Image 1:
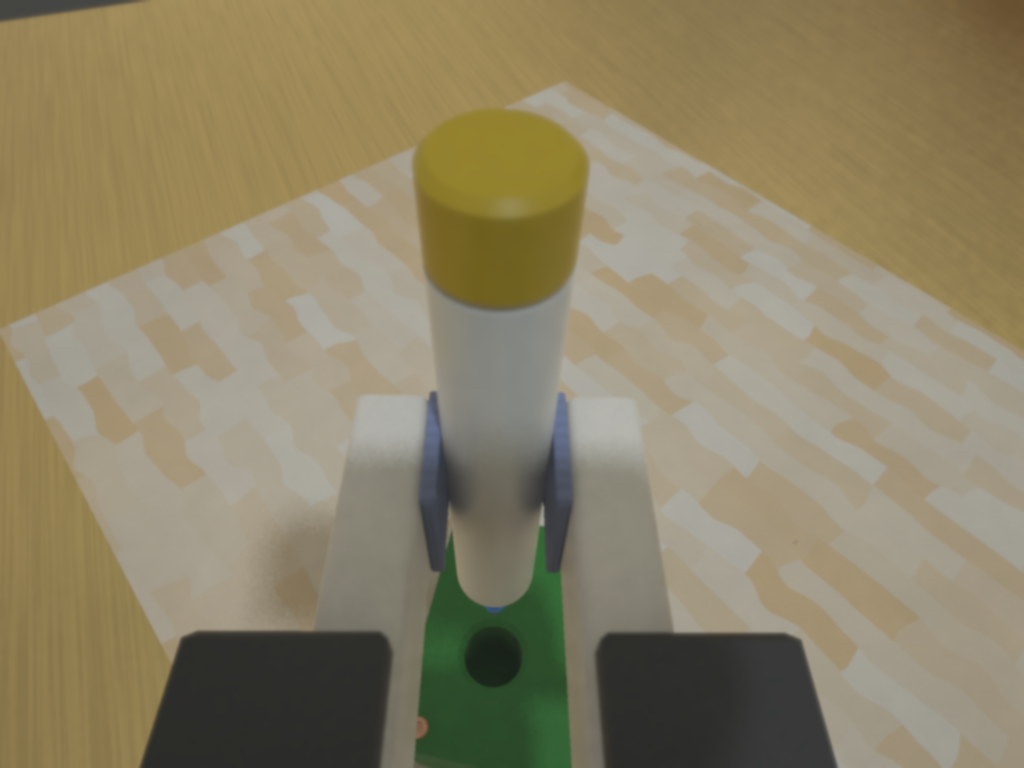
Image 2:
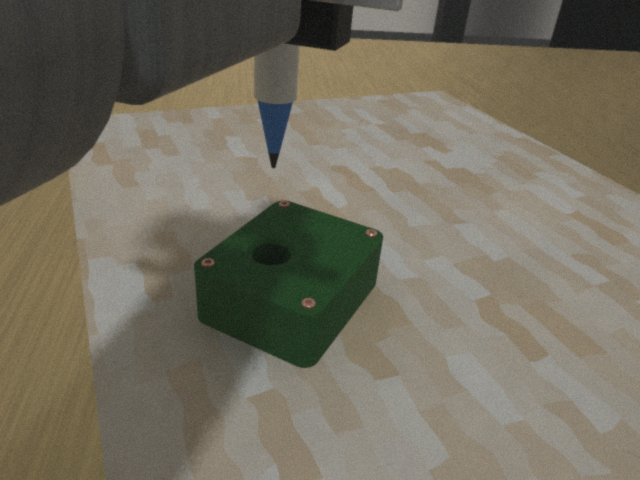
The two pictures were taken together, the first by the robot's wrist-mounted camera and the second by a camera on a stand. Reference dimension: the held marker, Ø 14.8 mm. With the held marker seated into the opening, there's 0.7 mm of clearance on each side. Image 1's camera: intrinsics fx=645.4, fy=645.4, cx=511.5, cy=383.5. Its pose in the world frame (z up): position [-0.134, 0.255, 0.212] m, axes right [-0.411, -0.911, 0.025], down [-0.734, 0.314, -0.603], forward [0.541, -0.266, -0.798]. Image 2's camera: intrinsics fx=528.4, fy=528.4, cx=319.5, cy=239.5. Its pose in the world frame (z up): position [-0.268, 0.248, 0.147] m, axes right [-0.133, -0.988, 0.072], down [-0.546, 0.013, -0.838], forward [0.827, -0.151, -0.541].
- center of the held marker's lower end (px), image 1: [494, 612]
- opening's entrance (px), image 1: [493, 654]
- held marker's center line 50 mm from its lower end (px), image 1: [495, 516]
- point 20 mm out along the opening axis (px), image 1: [493, 632]
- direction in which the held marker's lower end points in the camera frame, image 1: [-0.03, 0.60, 0.80]
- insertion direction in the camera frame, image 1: [-0.03, 0.60, 0.80]
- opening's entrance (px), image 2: [271, 251]
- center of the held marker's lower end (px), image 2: [273, 167]
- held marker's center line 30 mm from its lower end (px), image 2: [275, 86]
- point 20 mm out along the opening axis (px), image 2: [272, 208]
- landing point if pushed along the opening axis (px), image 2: [271, 251]
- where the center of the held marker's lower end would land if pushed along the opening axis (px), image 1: [493, 655]
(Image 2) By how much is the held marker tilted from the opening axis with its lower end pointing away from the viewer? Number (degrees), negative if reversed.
0.0
